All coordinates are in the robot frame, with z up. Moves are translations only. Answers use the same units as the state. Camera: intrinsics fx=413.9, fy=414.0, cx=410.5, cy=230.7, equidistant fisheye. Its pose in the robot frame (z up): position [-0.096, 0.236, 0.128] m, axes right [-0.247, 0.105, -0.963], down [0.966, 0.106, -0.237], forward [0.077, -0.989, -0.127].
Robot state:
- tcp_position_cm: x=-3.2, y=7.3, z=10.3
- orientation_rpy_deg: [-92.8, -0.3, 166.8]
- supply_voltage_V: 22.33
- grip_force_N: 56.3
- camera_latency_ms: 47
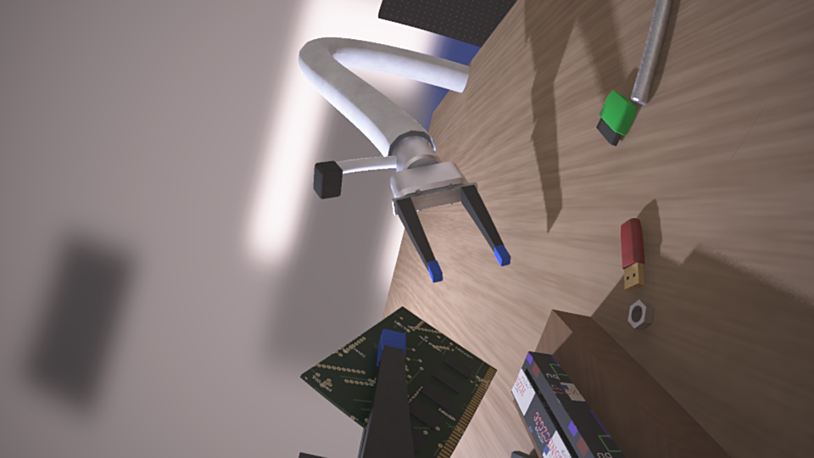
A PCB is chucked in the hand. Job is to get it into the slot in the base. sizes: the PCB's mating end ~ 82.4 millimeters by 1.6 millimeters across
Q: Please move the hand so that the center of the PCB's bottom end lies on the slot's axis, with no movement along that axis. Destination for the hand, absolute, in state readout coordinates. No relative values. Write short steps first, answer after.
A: Now at x=-3.2, y=7.3, z=10.3
Move by x=0.3, y=-1.1, z=0.0
x: -3.2 + 0.3 = -2.9
y: 7.3 - 1.1 = 6.2
z: 10.3 + 0.0 = 10.3
=> x=-2.9, y=6.2, z=10.3

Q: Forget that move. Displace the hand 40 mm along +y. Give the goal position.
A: x=-3.2, y=11.3, z=10.3
